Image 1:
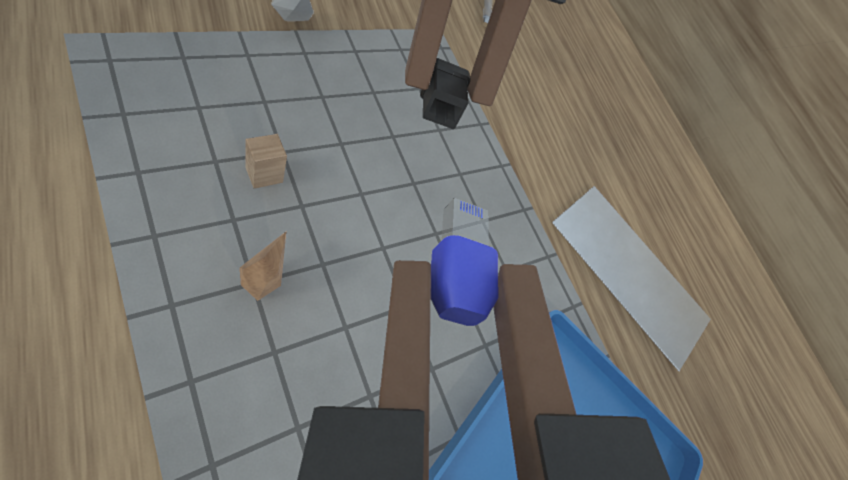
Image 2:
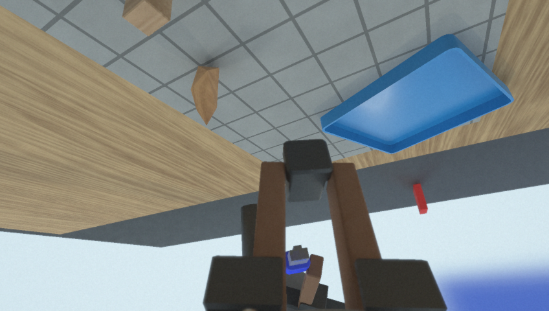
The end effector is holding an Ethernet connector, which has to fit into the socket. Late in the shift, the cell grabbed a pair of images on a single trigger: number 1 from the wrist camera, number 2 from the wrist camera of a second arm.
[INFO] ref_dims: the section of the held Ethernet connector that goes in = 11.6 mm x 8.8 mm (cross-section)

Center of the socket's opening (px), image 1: (445,110)
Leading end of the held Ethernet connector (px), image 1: (465,209)
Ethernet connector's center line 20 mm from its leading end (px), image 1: (464,266)
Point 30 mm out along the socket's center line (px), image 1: (445,155)
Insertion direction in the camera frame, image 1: [0.03, -0.75, 0.66]
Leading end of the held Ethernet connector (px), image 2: (299,254)
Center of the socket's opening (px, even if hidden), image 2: (302,187)
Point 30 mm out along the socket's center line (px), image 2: (297,217)
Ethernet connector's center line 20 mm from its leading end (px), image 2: (296,260)
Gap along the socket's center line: 63.6 mm
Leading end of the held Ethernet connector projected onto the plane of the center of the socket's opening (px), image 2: (311,201)
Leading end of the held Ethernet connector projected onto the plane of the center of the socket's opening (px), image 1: (459,96)
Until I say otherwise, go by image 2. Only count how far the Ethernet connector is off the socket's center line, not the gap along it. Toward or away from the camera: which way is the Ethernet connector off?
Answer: Toward the camera
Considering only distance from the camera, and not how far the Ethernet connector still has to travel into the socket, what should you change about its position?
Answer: Move it farther from the camera
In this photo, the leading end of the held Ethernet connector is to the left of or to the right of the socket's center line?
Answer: Right
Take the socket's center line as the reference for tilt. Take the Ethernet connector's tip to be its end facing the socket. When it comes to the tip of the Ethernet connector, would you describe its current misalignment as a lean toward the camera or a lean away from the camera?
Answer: Toward
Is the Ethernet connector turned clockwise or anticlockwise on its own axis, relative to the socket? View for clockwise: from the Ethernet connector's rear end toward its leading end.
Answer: Clockwise
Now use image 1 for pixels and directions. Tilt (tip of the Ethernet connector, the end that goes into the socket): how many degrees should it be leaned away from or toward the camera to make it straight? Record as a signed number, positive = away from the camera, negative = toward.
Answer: 7°
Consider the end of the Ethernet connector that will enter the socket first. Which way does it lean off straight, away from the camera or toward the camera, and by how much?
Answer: Toward the camera, 7°
